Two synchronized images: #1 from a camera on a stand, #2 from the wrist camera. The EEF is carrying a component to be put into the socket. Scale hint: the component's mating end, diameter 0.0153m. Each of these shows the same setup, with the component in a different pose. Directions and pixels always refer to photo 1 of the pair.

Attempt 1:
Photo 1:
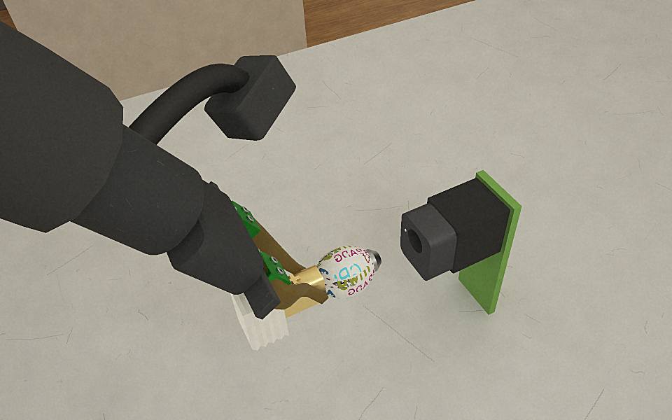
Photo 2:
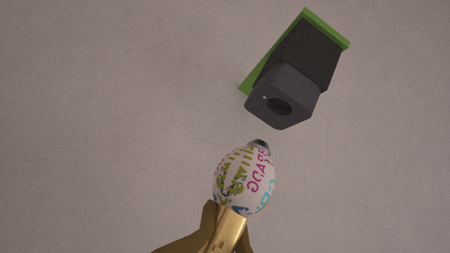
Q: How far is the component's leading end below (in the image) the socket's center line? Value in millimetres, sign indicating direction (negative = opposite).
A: 0
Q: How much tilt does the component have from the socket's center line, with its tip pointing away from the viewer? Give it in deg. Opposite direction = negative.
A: 0
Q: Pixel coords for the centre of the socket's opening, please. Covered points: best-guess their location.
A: (415, 241)
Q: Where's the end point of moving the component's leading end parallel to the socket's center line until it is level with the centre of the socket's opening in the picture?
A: (415, 241)
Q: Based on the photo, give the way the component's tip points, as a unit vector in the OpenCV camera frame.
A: [0.89, -0.36, 0.29]

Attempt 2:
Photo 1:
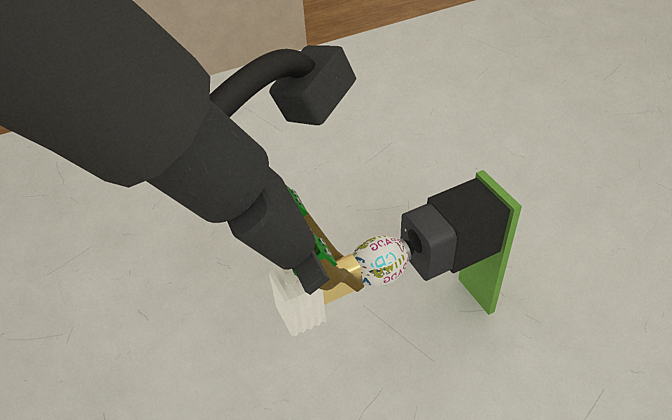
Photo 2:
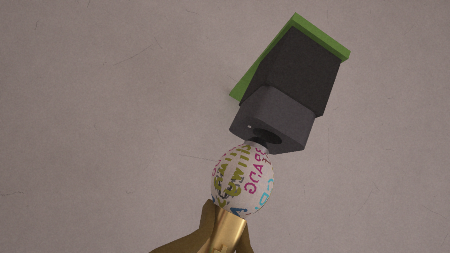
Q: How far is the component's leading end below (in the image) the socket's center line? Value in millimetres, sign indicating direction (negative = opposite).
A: 2
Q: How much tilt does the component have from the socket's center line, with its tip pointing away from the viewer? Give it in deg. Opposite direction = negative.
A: 0
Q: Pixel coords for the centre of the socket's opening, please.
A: (415, 241)
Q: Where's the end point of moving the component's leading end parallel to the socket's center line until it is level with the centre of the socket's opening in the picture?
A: (413, 245)
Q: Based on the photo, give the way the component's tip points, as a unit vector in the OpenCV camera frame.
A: [0.89, -0.36, 0.29]

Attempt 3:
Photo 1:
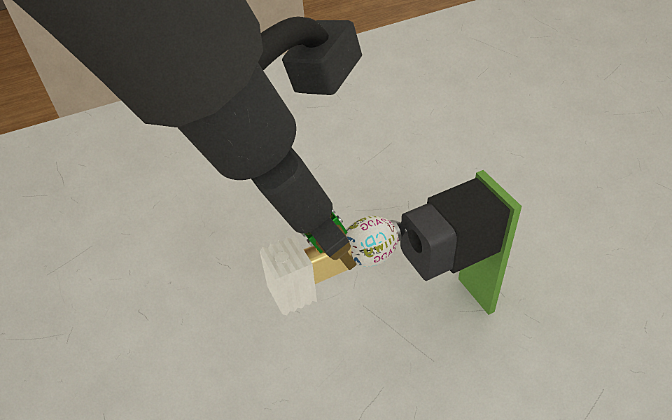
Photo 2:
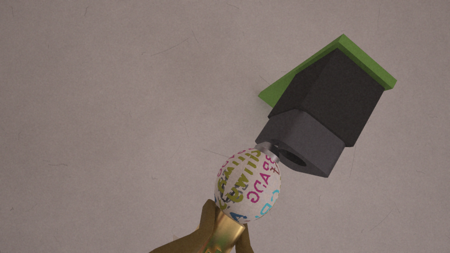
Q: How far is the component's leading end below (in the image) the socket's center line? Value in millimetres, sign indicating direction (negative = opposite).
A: -12
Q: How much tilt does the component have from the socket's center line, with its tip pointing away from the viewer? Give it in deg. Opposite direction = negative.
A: 0
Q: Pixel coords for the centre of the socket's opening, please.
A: (415, 241)
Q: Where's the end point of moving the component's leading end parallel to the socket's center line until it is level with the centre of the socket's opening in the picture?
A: (403, 226)
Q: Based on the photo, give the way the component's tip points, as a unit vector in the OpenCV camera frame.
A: [0.89, -0.36, 0.29]
